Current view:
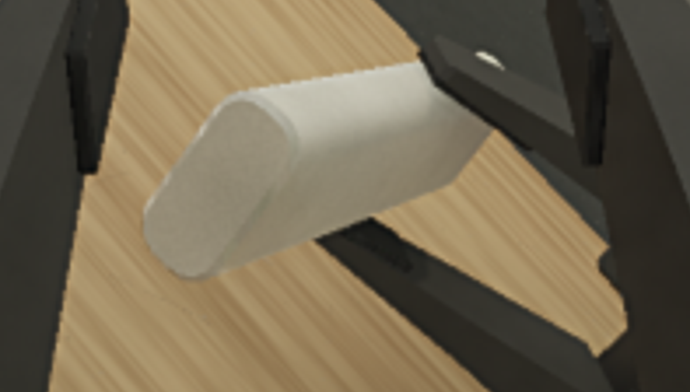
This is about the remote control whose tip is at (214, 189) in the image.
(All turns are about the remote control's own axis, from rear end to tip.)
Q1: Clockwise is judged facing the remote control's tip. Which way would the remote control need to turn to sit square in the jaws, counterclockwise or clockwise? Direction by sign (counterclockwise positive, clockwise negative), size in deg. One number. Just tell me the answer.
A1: -6
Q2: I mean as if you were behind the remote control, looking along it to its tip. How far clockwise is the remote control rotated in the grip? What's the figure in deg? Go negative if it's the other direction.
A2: 6
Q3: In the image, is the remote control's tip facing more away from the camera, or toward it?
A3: Toward
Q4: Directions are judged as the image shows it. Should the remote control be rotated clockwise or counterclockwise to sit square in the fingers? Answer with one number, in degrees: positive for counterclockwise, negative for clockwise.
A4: -6
